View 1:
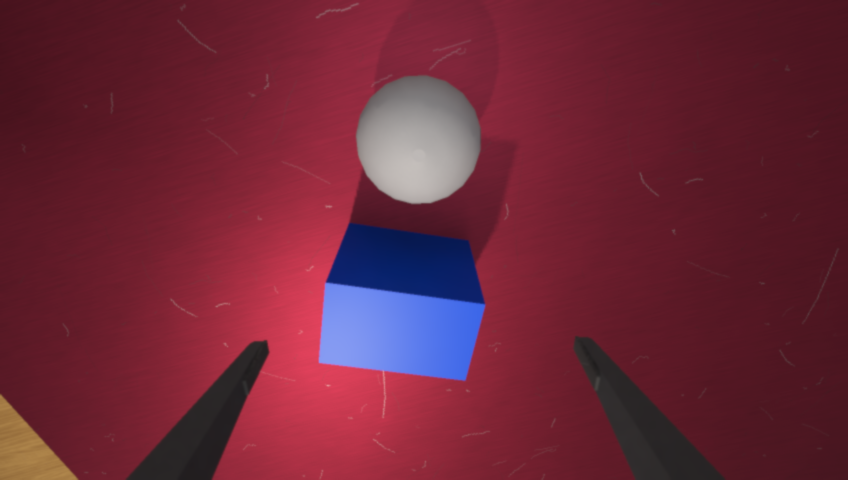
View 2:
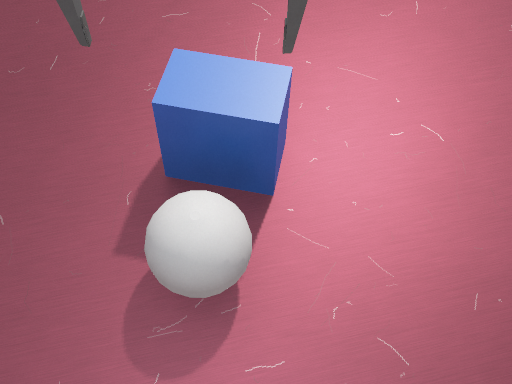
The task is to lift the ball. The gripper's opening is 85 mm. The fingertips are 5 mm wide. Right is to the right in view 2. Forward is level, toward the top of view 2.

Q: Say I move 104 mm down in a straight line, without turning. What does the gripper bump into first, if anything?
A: Nothing
